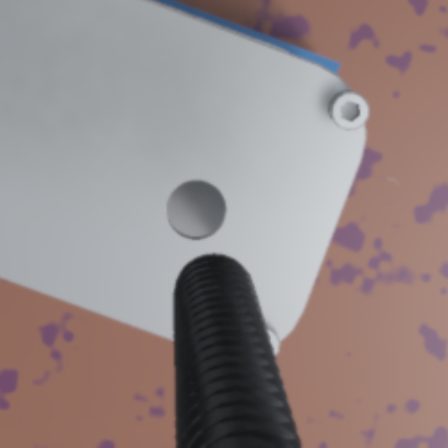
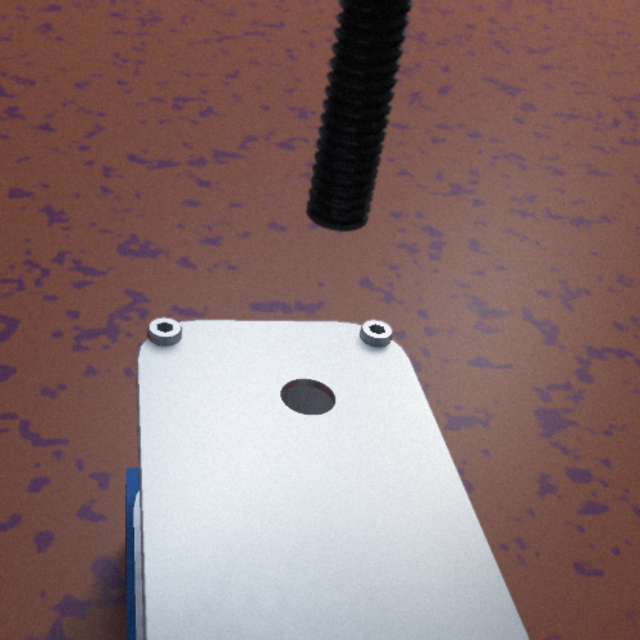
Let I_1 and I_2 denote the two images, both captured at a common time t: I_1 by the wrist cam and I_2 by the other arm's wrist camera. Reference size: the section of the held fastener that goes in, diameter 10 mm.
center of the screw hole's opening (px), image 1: [196, 210]
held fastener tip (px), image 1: [213, 291]
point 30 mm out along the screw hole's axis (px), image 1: [205, 276]
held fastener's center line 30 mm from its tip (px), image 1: [237, 440]
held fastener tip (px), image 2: [336, 216]
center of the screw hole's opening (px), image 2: [308, 396]
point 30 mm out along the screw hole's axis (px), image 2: [335, 254]
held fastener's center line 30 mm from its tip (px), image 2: [373, 14]
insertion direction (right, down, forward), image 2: [-0.12, 0.78, 0.62]
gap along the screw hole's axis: 36.4 mm
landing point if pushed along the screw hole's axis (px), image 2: [303, 394]
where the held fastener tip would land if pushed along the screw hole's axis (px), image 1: [200, 206]
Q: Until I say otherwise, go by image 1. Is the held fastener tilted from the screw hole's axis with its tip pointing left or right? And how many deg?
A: 0°
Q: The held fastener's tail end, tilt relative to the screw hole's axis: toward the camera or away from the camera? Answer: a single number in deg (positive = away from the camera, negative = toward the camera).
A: 0
